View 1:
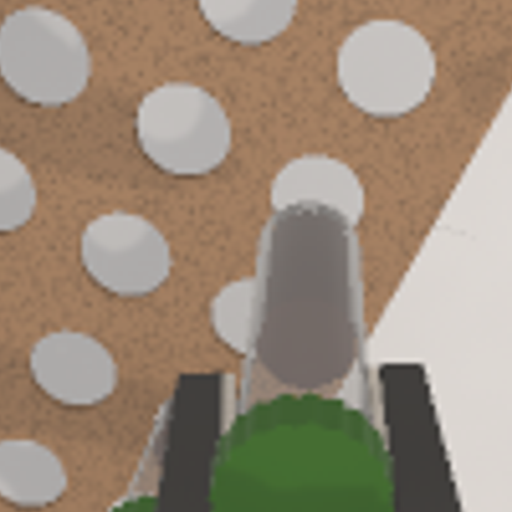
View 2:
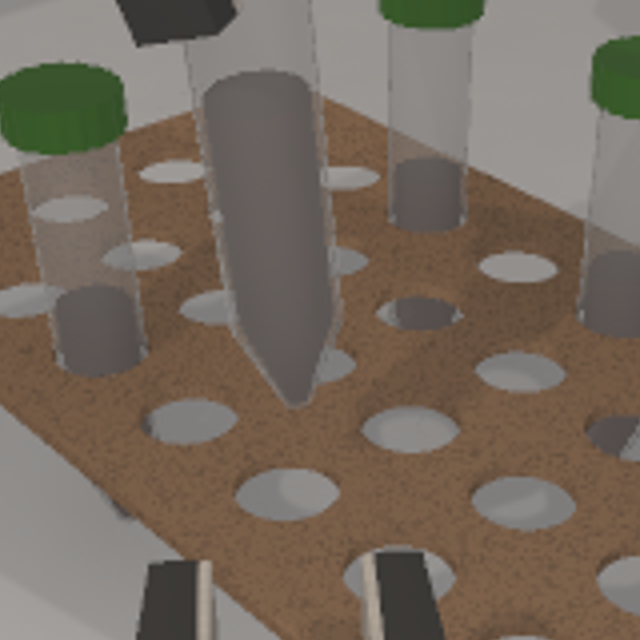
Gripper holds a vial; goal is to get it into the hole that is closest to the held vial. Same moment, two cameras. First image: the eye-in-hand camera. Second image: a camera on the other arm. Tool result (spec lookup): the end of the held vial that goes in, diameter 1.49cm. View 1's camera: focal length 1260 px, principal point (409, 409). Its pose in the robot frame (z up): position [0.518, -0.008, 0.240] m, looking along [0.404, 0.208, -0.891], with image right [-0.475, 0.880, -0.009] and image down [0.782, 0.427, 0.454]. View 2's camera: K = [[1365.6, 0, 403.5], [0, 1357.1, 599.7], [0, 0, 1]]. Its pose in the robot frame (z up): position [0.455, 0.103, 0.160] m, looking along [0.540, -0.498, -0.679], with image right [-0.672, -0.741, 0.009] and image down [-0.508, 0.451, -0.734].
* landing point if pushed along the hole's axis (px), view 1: (318, 187)
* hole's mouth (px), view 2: (286, 486)
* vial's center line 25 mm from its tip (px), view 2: (276, 242)
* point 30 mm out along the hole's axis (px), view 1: (301, 264)
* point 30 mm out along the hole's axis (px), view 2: (275, 308)
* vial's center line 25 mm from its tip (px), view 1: (308, 282)
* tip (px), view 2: (297, 401)
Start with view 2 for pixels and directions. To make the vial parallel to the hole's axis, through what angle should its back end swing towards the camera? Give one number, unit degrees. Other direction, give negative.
-3
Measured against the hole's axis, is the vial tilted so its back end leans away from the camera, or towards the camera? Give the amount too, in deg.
3 degrees towards
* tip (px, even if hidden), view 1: (310, 217)
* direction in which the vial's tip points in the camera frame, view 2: [0.05, 0.70, 0.71]
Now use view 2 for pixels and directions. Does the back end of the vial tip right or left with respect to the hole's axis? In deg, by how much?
4 degrees left
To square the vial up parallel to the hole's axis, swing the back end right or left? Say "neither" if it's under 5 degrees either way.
neither
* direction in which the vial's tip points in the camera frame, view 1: [-0.06, -0.49, 0.87]
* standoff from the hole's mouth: 16.0 mm
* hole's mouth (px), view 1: (317, 201)
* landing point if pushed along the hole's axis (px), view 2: (302, 491)
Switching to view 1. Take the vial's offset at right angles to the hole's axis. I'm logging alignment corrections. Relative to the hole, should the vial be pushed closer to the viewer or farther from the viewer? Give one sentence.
It should be pushed farther from the viewer.
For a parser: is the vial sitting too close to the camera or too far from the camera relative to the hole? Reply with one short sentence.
It is too close to the camera.
